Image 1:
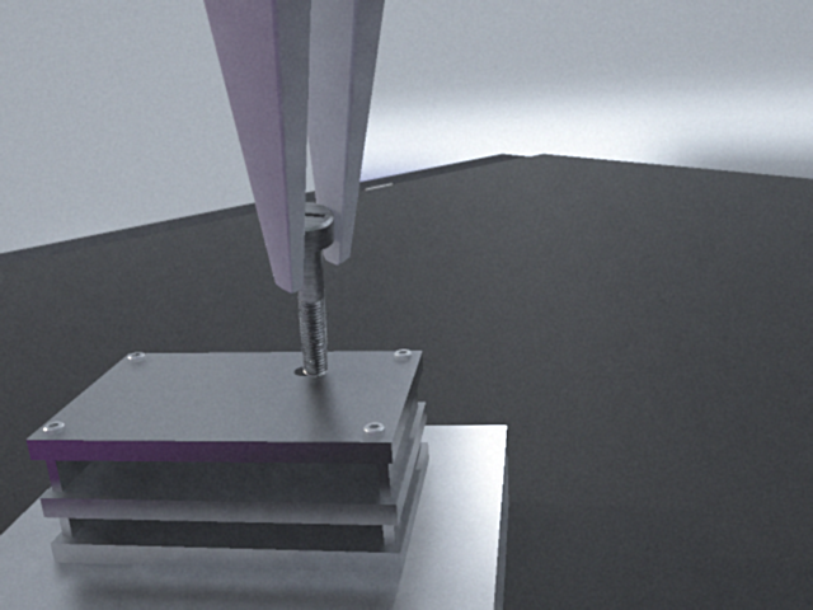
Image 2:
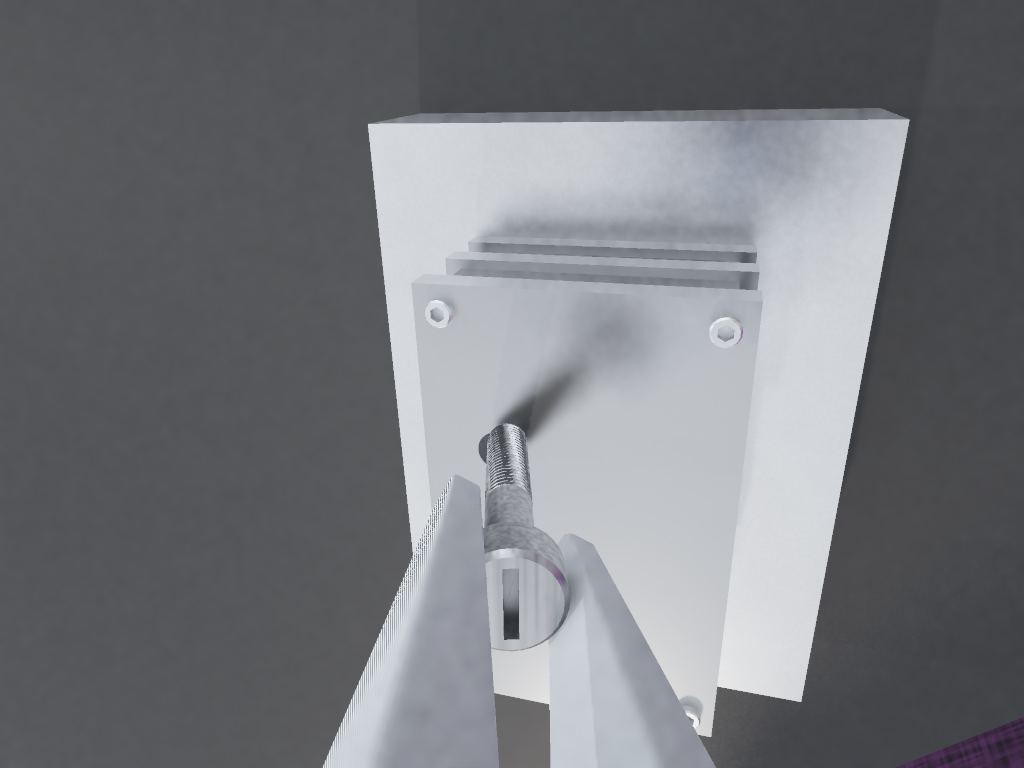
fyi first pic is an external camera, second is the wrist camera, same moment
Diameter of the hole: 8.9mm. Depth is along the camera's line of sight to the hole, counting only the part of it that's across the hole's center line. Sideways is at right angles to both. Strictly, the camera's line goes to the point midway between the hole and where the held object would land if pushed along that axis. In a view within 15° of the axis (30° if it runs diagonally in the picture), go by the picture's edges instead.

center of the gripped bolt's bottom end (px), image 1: [315, 369]
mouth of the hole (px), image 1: [307, 370]
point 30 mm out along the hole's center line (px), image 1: [297, 280]
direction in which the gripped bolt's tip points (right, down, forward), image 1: [-0.02, 0.81, 0.58]
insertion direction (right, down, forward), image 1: [0.07, 0.95, 0.31]
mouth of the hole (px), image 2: [498, 451]
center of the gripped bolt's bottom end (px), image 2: [507, 440]
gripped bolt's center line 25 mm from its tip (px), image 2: [508, 496]
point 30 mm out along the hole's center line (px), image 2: [448, 537]
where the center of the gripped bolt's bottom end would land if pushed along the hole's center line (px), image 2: [508, 437]
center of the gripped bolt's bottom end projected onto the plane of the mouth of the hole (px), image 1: [316, 373]

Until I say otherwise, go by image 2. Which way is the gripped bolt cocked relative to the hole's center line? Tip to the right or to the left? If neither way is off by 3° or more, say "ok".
left

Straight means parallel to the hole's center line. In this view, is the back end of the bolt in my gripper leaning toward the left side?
No

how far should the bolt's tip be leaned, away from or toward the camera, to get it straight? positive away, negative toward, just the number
-14°

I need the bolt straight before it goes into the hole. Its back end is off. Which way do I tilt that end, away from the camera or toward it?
Away from the camera.

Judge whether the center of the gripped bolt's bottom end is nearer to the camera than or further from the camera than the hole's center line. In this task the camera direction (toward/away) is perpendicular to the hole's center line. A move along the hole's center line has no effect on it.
nearer
